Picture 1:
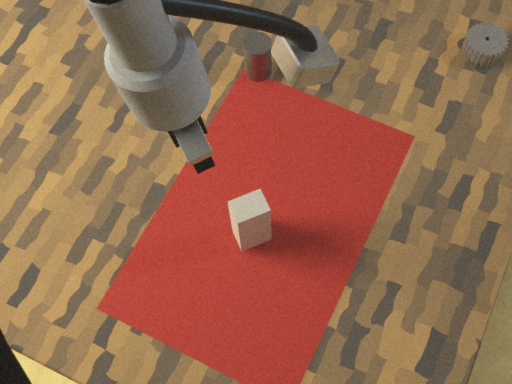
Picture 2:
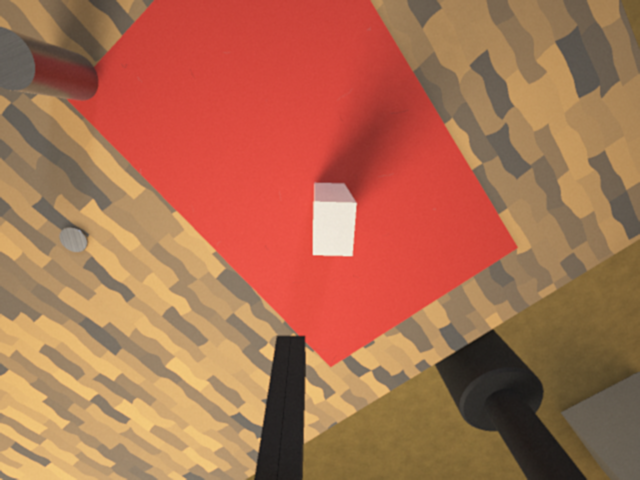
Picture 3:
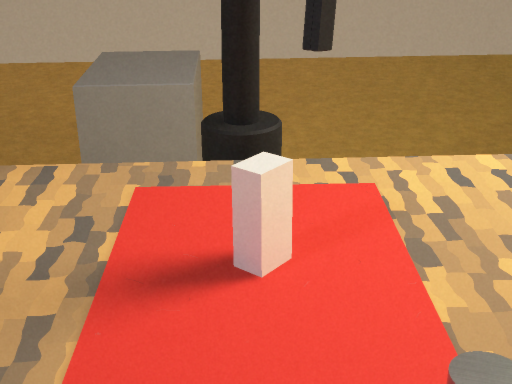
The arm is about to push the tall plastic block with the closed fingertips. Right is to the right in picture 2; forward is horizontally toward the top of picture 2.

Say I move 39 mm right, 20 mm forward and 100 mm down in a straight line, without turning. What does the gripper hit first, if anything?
The tall plastic block
